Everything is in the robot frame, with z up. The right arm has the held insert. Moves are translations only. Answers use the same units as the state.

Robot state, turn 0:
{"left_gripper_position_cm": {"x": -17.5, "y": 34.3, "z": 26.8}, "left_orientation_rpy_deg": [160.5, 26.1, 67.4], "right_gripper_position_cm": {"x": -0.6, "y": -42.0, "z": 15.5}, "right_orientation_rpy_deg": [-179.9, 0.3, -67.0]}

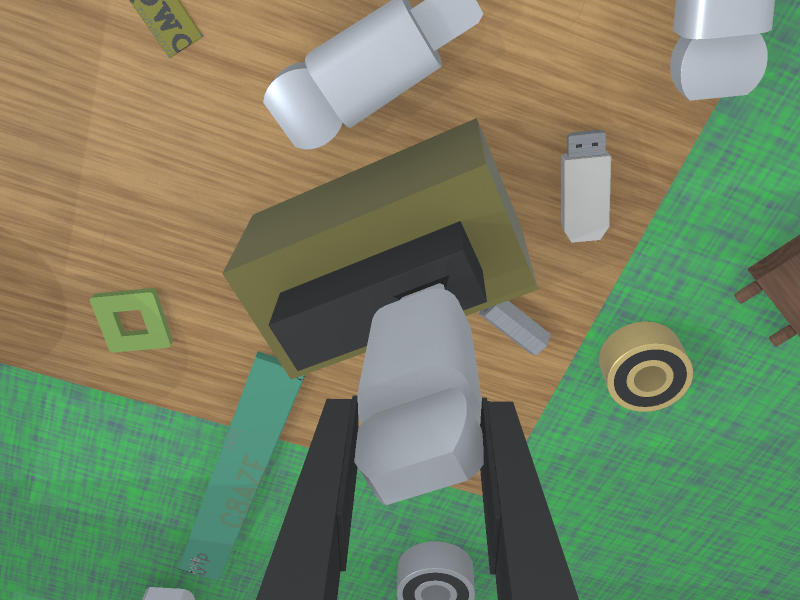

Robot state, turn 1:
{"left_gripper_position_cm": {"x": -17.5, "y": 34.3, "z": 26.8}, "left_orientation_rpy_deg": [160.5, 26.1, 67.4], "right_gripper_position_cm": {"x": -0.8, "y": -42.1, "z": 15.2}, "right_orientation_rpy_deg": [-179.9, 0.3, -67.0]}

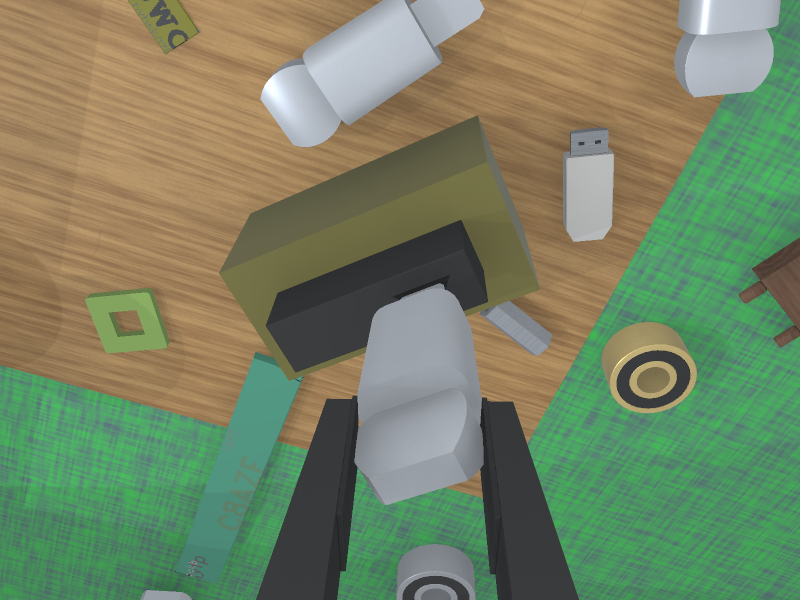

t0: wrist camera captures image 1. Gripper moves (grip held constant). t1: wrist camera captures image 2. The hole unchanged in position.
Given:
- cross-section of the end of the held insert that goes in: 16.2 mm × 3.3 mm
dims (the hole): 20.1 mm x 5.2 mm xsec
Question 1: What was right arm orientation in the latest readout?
[-179.9, 0.3, -67.0]
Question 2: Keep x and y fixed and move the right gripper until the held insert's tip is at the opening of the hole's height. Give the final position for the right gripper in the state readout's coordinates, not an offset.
{"x": -0.8, "y": -42.1, "z": 15.2}
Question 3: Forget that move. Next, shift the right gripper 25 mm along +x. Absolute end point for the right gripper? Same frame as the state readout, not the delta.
{"x": 1.7, "y": -42.1, "z": 15.2}
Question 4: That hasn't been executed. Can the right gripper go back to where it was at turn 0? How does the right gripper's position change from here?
{"x": 0.2, "y": 0.1, "z": 0.3}
